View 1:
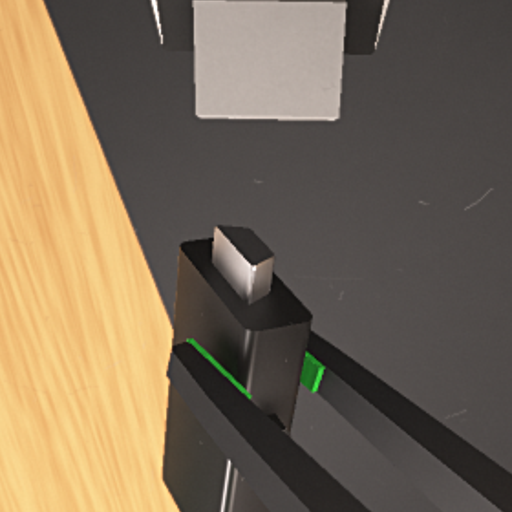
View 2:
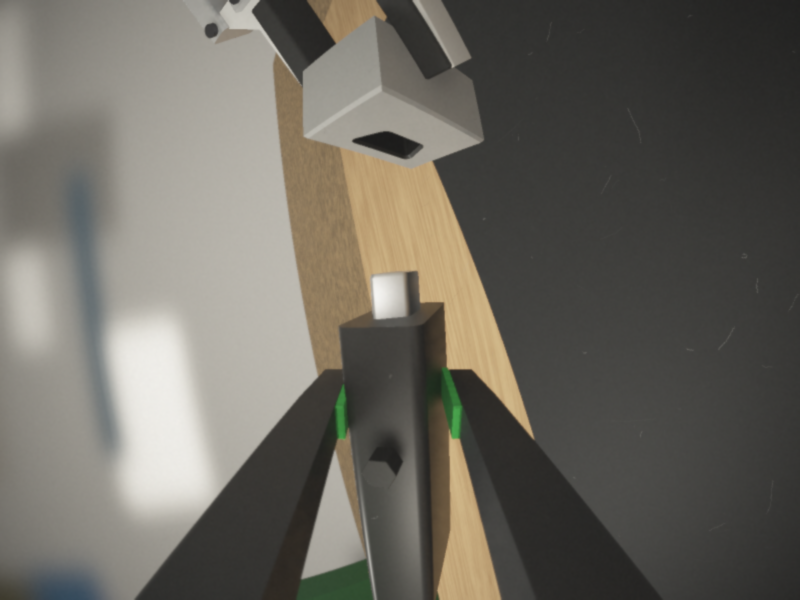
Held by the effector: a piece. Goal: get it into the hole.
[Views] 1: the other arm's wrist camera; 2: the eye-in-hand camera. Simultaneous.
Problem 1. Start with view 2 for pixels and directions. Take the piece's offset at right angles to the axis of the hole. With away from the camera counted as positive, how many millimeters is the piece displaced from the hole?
-2 mm
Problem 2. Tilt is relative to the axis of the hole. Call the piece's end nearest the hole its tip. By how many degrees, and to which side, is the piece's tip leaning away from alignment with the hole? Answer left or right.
2 degrees, right
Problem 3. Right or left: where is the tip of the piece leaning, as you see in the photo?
right
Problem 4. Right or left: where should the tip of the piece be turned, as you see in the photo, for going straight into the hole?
left
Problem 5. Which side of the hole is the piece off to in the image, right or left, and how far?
Left, 2 mm
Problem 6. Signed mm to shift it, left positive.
-2 mm
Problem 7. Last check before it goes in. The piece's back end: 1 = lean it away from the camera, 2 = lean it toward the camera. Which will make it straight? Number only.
2
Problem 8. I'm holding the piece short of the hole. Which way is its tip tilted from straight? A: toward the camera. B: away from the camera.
A
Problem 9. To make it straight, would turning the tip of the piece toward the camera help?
No
